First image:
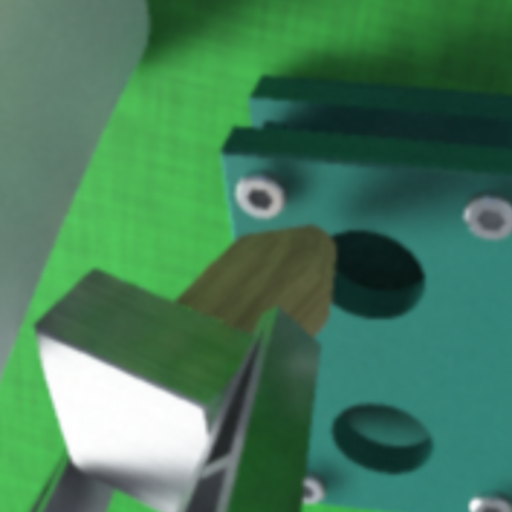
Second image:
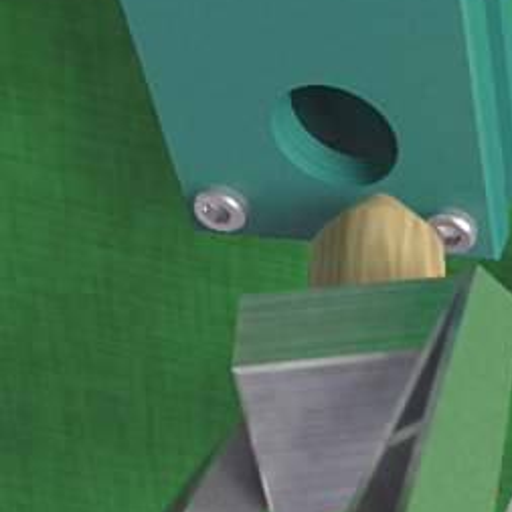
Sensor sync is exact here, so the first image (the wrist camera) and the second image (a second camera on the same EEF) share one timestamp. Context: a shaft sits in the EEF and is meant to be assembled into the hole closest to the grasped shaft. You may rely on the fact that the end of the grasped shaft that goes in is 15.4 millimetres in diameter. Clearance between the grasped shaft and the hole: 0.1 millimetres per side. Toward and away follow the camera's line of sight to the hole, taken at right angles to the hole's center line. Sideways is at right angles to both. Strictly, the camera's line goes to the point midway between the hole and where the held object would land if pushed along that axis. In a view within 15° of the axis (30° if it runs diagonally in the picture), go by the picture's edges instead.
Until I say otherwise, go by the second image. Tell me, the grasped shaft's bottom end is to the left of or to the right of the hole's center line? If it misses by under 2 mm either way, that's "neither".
right
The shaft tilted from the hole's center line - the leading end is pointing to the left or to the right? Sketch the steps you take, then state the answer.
Leading end at (377, 210)
30 mm back along its center line: (377, 379)
If it were straight, that would be at (284, 383)
The difference has a component of 78.0 px to the right
At about 9.56 px/mm, that's 78.0 / 9.56 = 8.2 mm
Its back end leans asin(8.2 / 30) = 16° that way, so its leading end points to the left
Final answer: left
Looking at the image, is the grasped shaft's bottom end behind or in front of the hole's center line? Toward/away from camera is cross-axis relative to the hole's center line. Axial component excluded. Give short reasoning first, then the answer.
The second image: leading end at (377, 210), hole at (335, 137)
The first image: leading end at (317, 242), hole at (368, 276)
Let g be the gap along the axis, d the offset away from the second image's camera, and s the offset to the right in the second image
s ≈ 8.7 mm
In the second image it looks 5.4 mm out along the axis: 0.68 g + 0.73 d - 0.03 s = 5.4
In the first image it looks -2.0 mm out along the axis: 0.68 g - 0.72 d - 0.17 s = -2.0
Solving: g = 3.7 mm, d = 4.3 mm
Final answer: behind
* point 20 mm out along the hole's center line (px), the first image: (333, 381)
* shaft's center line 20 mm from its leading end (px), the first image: (227, 338)
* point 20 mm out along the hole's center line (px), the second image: (270, 241)
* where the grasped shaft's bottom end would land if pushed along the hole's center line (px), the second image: (387, 192)
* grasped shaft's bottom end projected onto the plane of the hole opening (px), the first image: (324, 224)
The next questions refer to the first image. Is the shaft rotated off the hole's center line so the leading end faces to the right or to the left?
right
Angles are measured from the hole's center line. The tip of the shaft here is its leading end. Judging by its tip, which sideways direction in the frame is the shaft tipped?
Right
